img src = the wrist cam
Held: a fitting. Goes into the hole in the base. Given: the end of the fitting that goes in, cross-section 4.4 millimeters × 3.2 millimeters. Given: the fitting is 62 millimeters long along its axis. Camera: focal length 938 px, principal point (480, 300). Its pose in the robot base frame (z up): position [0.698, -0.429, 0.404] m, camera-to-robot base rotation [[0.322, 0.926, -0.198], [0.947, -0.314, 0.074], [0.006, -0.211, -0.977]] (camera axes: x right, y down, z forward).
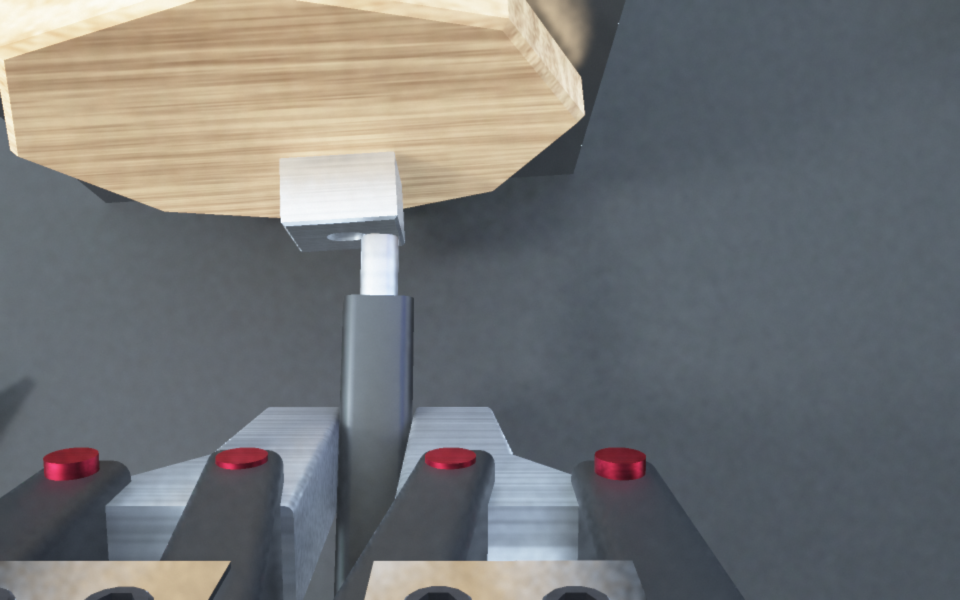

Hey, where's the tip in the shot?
(380, 237)
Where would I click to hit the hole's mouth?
(346, 236)
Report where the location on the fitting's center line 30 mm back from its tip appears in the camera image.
(374, 492)
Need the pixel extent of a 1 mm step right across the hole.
7.9
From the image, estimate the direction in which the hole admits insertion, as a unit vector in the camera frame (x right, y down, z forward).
[-0.07, -0.98, 0.21]
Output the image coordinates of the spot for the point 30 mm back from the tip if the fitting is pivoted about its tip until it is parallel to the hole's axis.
(392, 492)
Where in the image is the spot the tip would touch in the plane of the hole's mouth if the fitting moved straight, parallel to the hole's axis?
(379, 216)
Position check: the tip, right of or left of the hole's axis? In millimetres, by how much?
Right, 4 mm
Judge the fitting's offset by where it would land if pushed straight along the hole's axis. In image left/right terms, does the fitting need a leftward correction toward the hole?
Yes
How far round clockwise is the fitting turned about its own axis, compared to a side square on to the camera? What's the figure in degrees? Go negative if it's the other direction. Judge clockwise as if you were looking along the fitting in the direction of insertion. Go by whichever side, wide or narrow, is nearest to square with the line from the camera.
-1
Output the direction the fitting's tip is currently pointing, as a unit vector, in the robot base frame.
[-0.95, 0.32, 0.00]
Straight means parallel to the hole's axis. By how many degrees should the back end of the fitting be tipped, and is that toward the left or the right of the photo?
4°, toward the right.
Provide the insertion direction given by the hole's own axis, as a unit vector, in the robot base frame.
[-0.97, 0.26, 0.00]
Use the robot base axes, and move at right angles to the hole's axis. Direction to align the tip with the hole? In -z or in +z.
-z
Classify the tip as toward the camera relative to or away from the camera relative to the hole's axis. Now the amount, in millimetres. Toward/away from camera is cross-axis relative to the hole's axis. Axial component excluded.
Toward, 8 mm
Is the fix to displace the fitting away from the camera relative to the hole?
Yes
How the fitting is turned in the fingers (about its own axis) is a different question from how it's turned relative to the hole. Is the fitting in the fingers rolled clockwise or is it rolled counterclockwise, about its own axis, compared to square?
Clockwise
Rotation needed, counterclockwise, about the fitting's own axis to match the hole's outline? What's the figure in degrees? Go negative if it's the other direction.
+5
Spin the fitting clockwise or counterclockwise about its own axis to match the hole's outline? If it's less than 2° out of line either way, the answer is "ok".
Counterclockwise
